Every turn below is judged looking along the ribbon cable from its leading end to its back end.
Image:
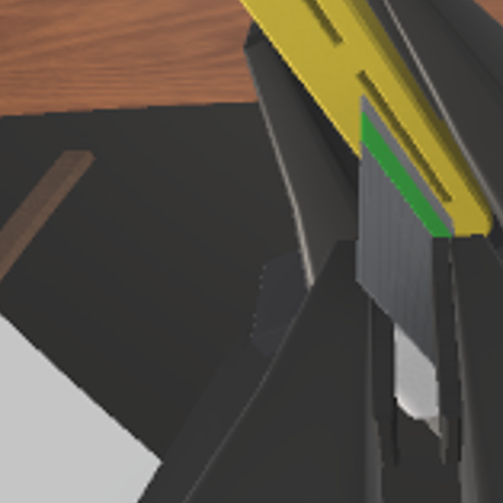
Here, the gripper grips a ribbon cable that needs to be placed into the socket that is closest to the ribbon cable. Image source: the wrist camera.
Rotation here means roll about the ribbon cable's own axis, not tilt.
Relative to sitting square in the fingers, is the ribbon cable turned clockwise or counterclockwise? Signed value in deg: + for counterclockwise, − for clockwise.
-26
